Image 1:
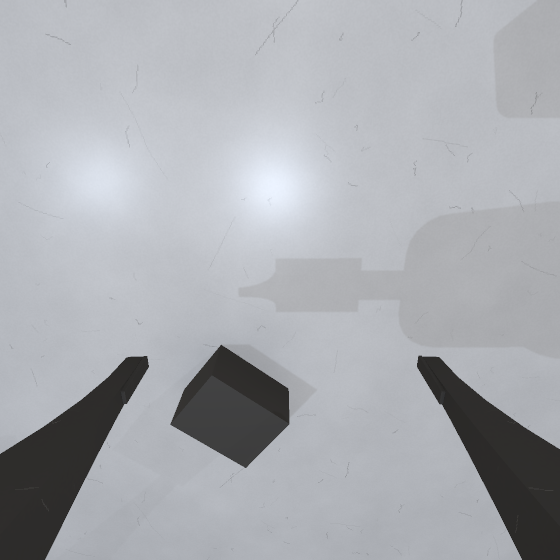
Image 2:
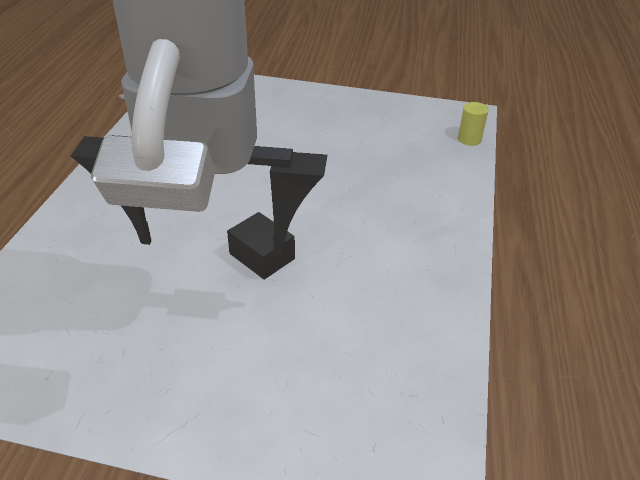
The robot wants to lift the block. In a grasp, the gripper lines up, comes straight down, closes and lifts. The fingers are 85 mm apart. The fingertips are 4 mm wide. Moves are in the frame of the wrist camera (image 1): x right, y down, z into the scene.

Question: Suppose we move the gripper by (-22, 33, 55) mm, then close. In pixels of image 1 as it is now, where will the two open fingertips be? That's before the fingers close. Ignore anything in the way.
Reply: (144, 405) and (325, 405)

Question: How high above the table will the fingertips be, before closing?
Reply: 12 mm

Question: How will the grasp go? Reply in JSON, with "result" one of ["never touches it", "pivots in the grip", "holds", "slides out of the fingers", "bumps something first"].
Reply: {"result": "holds"}

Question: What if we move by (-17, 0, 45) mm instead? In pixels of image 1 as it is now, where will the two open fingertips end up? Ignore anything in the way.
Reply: (147, 338) and (340, 337)
